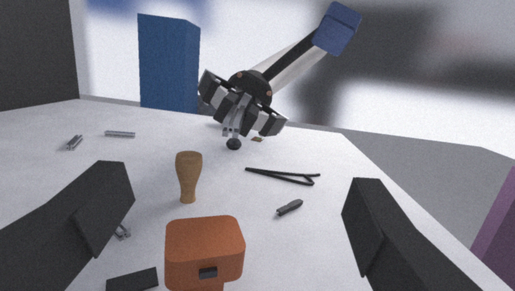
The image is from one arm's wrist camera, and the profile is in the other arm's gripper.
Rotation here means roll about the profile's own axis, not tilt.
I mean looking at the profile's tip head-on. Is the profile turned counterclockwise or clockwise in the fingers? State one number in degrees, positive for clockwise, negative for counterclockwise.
-24

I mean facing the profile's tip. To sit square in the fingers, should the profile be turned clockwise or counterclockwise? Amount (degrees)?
Clockwise, 24°
